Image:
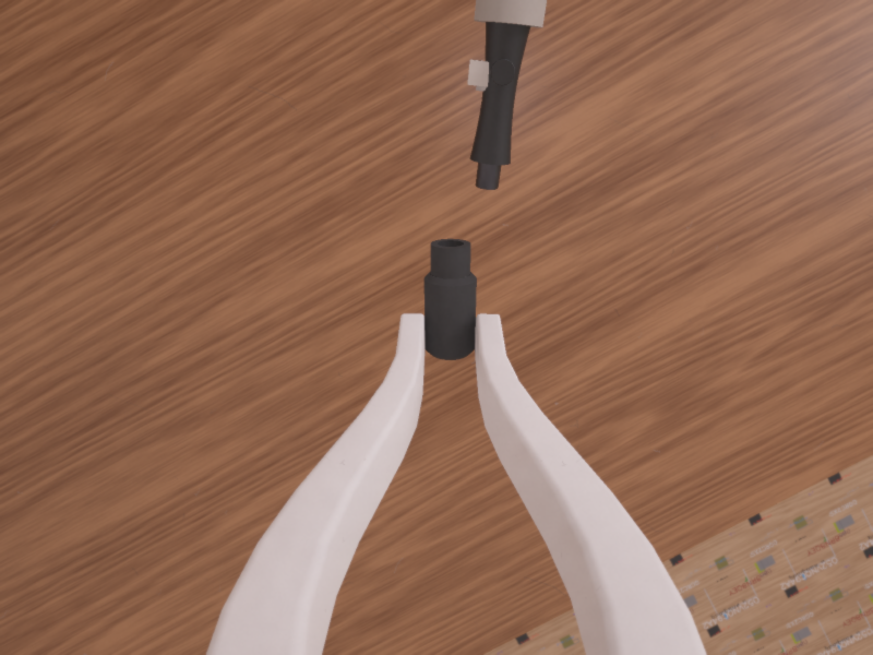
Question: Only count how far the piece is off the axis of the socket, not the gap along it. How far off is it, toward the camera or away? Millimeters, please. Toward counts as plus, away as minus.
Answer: -5.8 mm
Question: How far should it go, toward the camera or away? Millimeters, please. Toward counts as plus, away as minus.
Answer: +5.8 mm
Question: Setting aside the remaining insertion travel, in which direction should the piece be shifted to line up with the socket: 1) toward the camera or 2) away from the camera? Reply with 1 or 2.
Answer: 1
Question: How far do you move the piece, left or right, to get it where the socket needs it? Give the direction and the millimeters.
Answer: 7.8 mm left
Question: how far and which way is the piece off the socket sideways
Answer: 7.8 mm right
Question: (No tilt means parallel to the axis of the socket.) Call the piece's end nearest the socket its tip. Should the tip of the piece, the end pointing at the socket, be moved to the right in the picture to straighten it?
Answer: Yes
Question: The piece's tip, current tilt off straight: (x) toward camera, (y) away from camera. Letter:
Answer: y
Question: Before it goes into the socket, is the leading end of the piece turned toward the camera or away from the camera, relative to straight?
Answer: away
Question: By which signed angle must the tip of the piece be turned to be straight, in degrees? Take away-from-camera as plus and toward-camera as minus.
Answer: -4°
